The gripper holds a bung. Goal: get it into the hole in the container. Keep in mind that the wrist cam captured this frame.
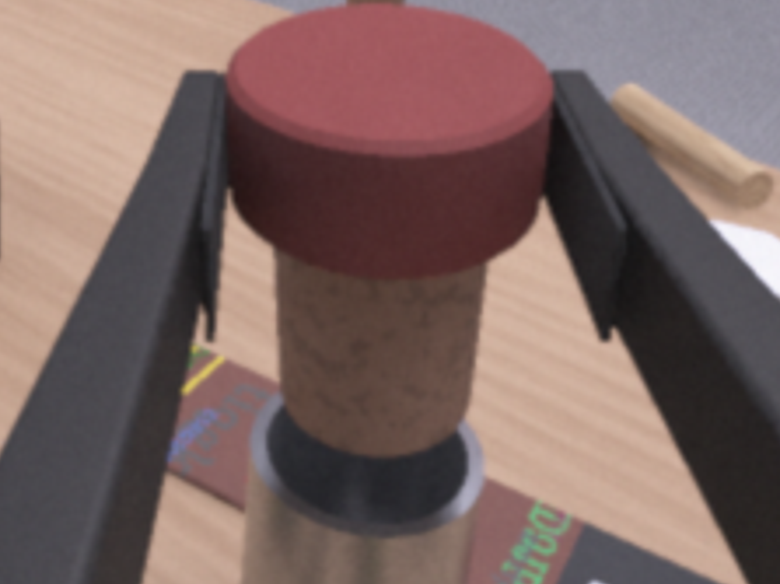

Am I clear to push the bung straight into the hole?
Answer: No. Swing the bung's tail end 3° right and 5° to the far side, pivoting on its lower end. Then guide it straight in.
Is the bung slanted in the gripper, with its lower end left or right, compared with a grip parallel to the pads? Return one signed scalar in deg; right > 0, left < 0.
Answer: 0
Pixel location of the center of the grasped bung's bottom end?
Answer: (374, 382)
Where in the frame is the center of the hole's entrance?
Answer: (367, 446)
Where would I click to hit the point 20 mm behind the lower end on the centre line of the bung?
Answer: (380, 246)
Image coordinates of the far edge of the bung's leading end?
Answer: (381, 320)
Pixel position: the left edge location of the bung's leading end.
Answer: (280, 372)
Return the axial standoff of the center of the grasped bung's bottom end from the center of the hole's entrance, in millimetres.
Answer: 9.6
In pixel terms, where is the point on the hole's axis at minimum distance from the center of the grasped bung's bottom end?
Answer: (374, 382)
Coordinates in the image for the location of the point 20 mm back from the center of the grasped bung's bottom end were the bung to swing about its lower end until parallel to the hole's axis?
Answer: (390, 239)
